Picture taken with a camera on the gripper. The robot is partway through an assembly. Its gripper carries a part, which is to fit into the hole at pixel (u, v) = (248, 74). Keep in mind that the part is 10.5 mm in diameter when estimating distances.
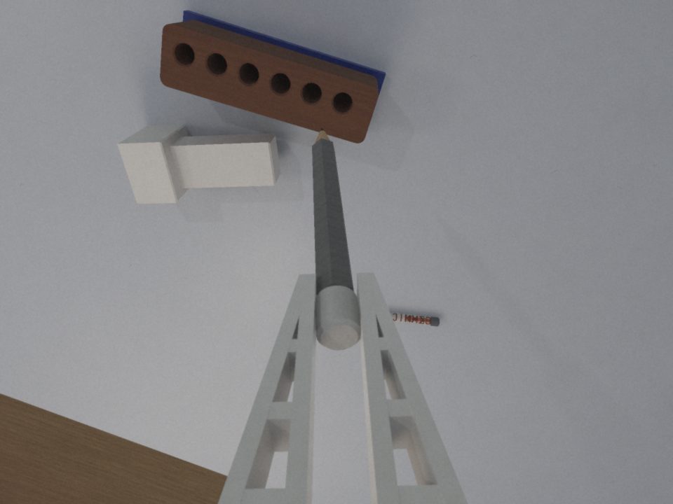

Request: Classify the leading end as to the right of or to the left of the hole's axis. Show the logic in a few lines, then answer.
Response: Leading end at (321, 129), hole at (248, 74)
Gap along the axis ≈ 71.9 mm
Pushed straight in, it lands at (332, 96)
Its miss has a component of 83.2 px to the right
Scale that way ≈ 1.61 px/mm
Offset = 83.2 / 1.61 = 51.7 mm
=> right
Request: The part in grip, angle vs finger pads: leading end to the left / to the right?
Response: left
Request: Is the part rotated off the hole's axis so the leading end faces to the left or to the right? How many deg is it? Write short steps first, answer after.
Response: Leading end at (321, 129)
50 mm back along its center line: (325, 177)
If it were straight, that would be at (308, 166)
The difference has a component of 16.5 px to the right
At about 2.66 px/mm, that's 16.5 / 2.66 = 6.2 mm
Its tail end leans asin(6.2 / 50) = 7° that way, so its leading end points to the left
=> left, 7 degrees
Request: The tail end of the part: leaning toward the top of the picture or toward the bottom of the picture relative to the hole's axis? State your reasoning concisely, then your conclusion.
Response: Leading end at (321, 129)
50 mm back along its center line: (325, 177)
If it were straight, that would be at (308, 166)
The difference has a component of 11.0 px toward the bottom of the picture
At about 2.52 px/mm, that's 11.0 / 2.52 = 4.4 mm
Its tail end leans asin(4.4 / 50) = 5° that way, so its leading end points toward the top of the picture
=> down
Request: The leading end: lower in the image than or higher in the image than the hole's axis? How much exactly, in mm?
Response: lower, 12.6 mm
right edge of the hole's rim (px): (258, 74)
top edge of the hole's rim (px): (247, 63)
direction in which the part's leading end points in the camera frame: [-0.06, -0.59, 0.81]
